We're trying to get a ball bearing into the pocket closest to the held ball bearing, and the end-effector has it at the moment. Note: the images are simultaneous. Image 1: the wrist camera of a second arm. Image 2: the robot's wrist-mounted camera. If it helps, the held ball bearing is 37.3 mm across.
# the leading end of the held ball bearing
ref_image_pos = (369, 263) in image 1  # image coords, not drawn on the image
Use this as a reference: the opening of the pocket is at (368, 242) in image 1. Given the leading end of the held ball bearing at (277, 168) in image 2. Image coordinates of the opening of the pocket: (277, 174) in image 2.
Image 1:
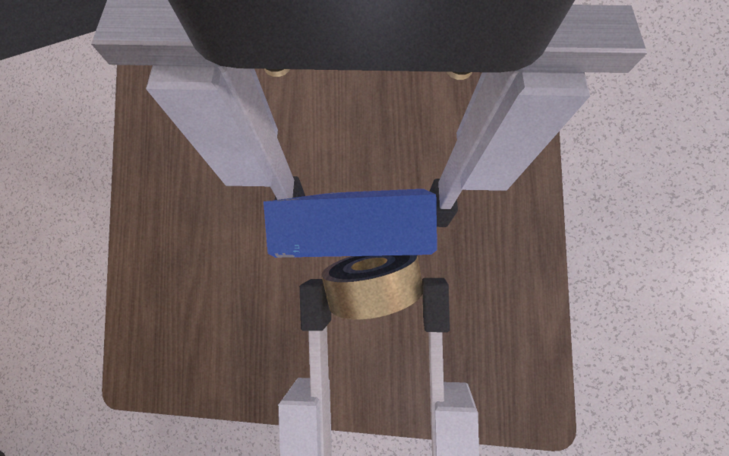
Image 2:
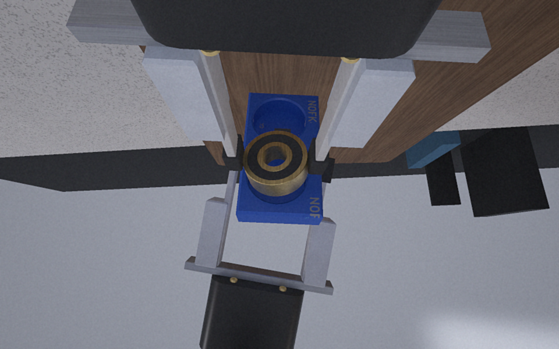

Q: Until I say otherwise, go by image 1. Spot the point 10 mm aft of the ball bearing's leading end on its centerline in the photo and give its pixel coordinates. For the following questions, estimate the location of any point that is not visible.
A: (374, 287)
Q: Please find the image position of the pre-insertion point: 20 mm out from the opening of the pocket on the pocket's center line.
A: (370, 293)
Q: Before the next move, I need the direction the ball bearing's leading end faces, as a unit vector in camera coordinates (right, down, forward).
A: [-0.20, -0.96, -0.18]
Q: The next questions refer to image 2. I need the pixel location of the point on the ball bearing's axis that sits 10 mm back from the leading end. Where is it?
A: (275, 159)
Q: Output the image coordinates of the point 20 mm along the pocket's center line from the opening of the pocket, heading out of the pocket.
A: (278, 159)
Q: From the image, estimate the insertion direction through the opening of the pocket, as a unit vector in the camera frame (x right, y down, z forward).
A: [-0.03, 0.44, 0.90]
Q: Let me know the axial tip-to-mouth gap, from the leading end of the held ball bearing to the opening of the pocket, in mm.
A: 8.3 mm
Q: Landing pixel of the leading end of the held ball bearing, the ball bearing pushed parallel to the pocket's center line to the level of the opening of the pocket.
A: (277, 174)
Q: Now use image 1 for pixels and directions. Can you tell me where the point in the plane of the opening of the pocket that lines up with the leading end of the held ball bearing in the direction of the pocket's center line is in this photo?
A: (368, 242)
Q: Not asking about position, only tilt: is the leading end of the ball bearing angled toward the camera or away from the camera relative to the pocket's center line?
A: toward
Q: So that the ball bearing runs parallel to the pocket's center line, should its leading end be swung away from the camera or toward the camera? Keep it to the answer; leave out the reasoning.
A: away
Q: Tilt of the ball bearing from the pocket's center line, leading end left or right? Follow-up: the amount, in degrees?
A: left, 9 degrees
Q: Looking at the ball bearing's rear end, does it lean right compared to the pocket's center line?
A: yes
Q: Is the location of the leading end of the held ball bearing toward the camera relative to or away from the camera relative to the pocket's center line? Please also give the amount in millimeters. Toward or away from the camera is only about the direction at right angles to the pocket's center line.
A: 0.0 mm
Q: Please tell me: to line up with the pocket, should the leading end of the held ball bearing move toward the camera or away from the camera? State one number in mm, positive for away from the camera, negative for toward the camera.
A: 0.0
